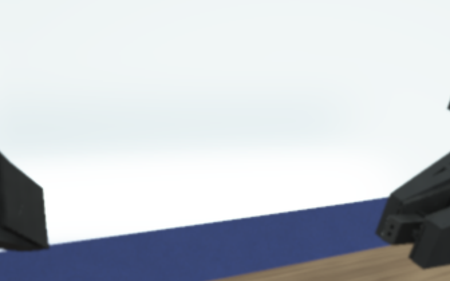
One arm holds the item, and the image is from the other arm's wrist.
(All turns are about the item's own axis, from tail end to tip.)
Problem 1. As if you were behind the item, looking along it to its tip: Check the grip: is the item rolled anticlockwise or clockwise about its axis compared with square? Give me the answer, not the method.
clockwise

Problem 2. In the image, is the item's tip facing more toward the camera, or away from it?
toward
